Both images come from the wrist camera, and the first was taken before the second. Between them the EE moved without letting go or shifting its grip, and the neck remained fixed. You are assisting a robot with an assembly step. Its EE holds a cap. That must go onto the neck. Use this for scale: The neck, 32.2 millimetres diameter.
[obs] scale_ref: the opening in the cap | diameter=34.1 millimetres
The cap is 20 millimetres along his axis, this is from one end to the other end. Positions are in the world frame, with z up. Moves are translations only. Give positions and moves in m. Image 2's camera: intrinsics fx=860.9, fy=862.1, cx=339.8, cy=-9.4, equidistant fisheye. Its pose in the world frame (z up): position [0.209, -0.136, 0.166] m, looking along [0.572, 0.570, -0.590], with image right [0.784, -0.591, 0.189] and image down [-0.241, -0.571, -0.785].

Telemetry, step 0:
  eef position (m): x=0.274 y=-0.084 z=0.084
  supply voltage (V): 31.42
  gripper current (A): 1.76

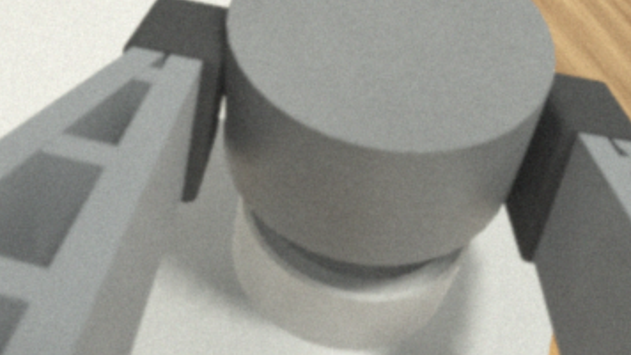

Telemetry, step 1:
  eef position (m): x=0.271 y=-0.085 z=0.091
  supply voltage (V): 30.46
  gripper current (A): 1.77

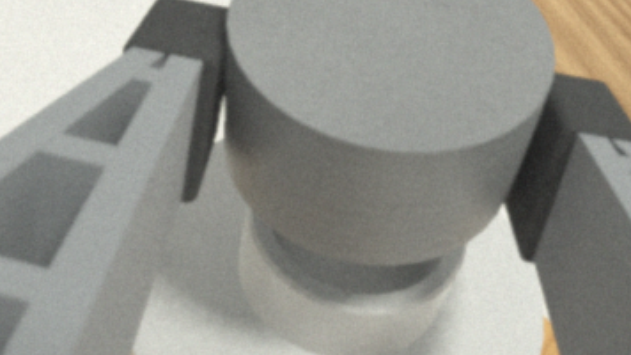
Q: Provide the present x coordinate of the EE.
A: 0.271
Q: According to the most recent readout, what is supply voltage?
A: 30.46 V
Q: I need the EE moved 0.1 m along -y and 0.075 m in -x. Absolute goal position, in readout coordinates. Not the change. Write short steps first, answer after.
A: Now at x=0.271 y=-0.085 z=0.091
Move by x=-0.075 y=-0.100 z=0.000
x: 0.271 - 0.075 = 0.196
y: -0.085 - 0.100 = -0.185
z: 0.091 + 0.000 = 0.091
Answer: x=0.196 y=-0.185 z=0.091
